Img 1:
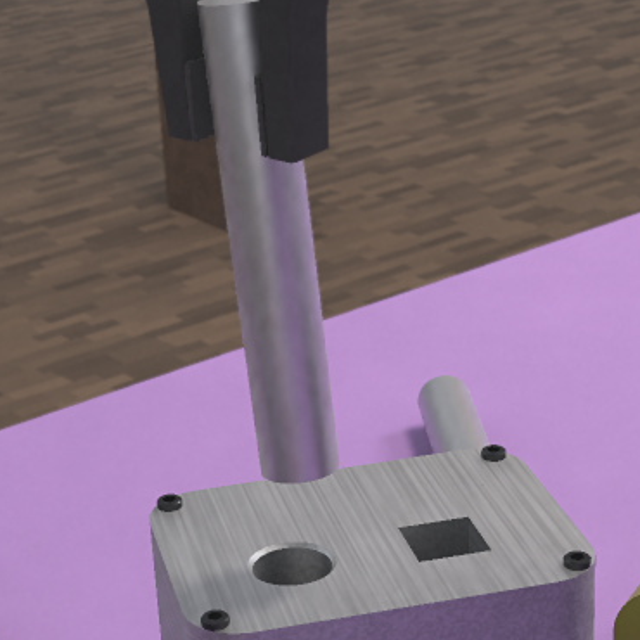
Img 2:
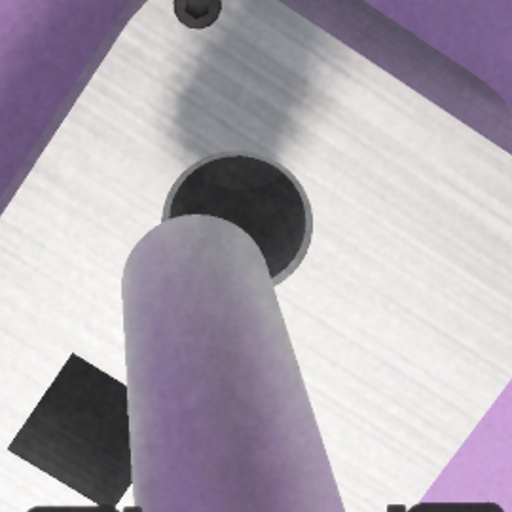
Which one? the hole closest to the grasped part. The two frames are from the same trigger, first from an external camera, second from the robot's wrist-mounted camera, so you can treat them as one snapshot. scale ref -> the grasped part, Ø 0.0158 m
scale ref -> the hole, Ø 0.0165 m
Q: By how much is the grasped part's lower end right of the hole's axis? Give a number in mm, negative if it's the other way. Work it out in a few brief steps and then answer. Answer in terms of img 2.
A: Leading end at (195, 285), hole at (237, 224)
Gap along the axis ≈ 23.2 mm
Pushed straight in, it lands at (202, 223)
Its miss has a component of 34.5 px left
Scale that way ≈ 8.35 px/mm
Offset = 34.5 / 8.35 = 4.1 mm
Answer: -4.1

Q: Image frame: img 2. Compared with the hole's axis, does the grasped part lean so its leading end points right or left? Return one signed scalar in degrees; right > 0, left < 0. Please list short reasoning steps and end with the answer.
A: Leading end at (195, 285)
50 mm back along its center line: (234, 494)
If it were straight, that would be at (170, 491)
The difference has a component of 63.6 px right
At about 12.81 px/mm, that's 63.6 / 12.81 = 5.0 mm
Its back end leans asin(5.0 / 50) = 6° that way, so its leading end points left
Answer: -6

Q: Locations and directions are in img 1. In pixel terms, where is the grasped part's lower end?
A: (300, 467)

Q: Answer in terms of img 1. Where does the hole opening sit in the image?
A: (291, 563)

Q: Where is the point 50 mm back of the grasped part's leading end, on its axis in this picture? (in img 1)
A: (269, 224)

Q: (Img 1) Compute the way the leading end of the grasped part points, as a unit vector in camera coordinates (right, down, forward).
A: [0.13, 0.93, 0.36]

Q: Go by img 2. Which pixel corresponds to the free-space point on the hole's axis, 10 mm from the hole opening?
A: (236, 249)

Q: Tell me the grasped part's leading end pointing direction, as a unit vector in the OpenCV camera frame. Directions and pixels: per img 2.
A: [-0.10, -0.26, 0.96]

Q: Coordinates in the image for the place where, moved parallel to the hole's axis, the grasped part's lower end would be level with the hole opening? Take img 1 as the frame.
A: (306, 569)
